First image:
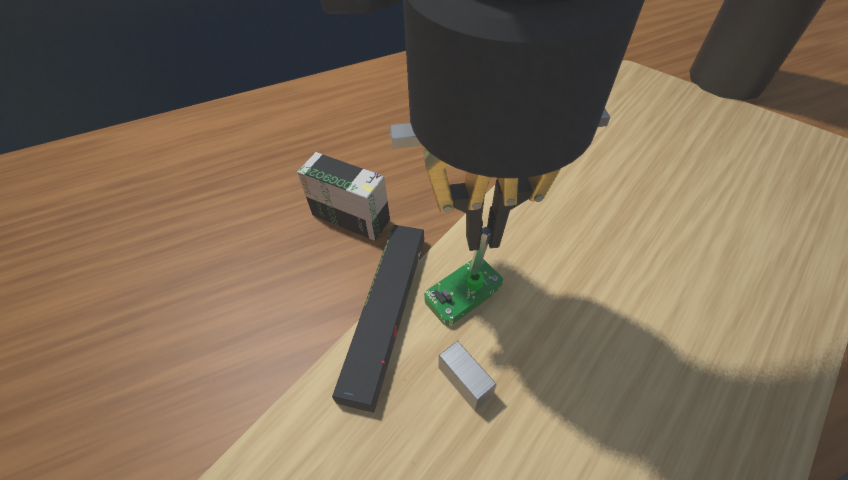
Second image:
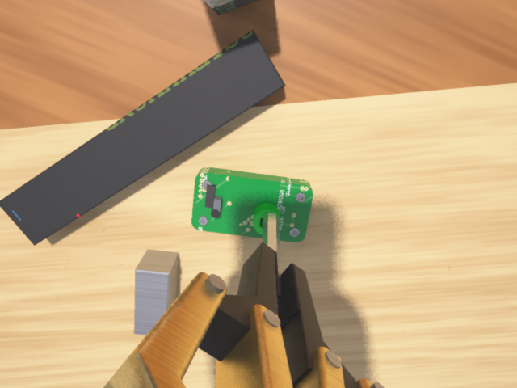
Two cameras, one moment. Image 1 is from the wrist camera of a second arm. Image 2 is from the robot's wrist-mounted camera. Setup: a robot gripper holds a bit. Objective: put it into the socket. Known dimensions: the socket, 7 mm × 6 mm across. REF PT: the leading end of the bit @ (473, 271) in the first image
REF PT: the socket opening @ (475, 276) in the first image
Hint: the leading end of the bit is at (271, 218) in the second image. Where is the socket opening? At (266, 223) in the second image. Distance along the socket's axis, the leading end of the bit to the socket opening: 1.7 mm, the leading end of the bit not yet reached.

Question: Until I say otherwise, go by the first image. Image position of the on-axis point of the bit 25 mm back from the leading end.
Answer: (479, 253)
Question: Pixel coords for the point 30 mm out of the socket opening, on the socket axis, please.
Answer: (478, 251)
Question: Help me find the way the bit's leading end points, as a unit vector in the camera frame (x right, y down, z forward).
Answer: [-0.05, 0.52, 0.86]
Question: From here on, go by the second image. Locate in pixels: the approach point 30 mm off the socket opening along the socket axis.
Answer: (267, 255)
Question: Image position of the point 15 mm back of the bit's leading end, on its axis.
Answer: (271, 237)
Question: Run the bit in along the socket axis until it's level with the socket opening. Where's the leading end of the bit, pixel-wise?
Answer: (271, 217)
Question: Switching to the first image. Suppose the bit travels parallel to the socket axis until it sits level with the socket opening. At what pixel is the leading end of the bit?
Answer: (473, 272)
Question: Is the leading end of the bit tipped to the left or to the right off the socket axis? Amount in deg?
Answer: 5° left
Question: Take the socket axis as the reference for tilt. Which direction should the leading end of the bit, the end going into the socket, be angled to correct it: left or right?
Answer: right
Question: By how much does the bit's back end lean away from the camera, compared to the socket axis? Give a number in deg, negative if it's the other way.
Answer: -5
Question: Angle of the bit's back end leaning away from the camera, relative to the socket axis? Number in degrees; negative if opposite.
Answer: -5
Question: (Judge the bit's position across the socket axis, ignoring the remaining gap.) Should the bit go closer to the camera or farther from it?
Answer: Closer
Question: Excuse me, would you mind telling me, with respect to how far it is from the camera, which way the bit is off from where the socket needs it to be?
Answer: Too far from the camera
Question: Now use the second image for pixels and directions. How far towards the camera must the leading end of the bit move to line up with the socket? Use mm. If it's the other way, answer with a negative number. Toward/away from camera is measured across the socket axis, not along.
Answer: -3
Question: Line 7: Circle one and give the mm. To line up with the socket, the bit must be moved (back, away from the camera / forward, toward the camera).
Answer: Back, away from the camera, 3 mm
